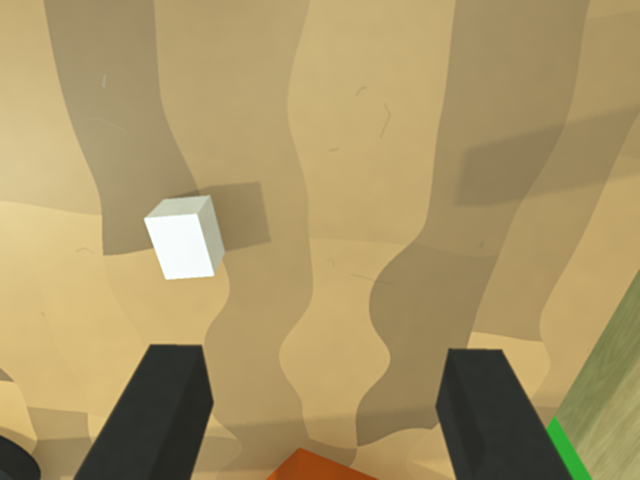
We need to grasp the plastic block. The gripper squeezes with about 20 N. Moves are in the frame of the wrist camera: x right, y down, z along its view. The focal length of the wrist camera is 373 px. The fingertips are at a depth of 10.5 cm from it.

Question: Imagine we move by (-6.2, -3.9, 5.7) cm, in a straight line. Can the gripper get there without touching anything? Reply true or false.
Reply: true
